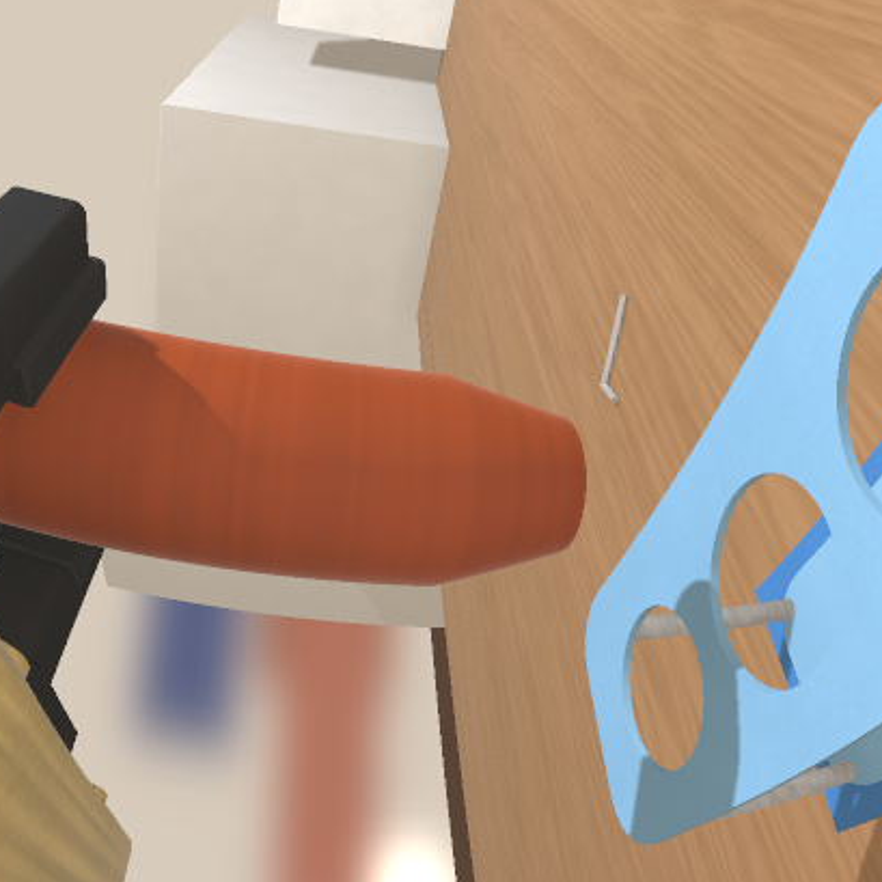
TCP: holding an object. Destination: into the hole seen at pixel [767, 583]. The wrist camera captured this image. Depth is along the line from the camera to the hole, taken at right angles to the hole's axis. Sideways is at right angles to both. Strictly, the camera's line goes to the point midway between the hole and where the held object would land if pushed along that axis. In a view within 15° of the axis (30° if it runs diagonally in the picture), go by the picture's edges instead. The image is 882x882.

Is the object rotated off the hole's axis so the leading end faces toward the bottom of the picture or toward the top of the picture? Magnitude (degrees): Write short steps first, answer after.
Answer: Leading end at (557, 484)
50 mm back along its center line: (167, 447)
If it were straight, that would be at (171, 445)
The difference has a component of 4.0 px toward the bottom of the picture
At about 7.78 px/mm, that's 4.0 / 7.78 = 0.5 mm
Its tail end leans asin(0.5 / 50) = 1° that way, so its leading end points toward the top of the picture
Answer: Up, 1°

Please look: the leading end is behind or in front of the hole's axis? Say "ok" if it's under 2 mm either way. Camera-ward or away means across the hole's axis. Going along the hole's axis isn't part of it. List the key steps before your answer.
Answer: Leading end at (557, 484), hole at (767, 583)
Gap along the axis ≈ 24.4 mm
Pushed straight in, it lands at (717, 482)
Its miss has a component of 47.2 px away from the viewer
Scale that way ≈ 3.9 px/mm
Offset = 47.2 / 3.9 = 12.1 mm
Answer: Behind

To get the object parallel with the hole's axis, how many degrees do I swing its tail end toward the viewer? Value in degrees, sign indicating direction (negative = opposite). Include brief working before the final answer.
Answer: If it were straight, the object would be seen about 71° from end-on
It's seen about 68° from end-on
Its tail end leans 71 - 68 = 3° toward the viewer, so its leading end points away from the viewer
Answer: -3

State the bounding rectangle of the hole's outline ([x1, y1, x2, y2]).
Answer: [710, 472, 839, 692]

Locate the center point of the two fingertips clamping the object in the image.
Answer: (70, 370)
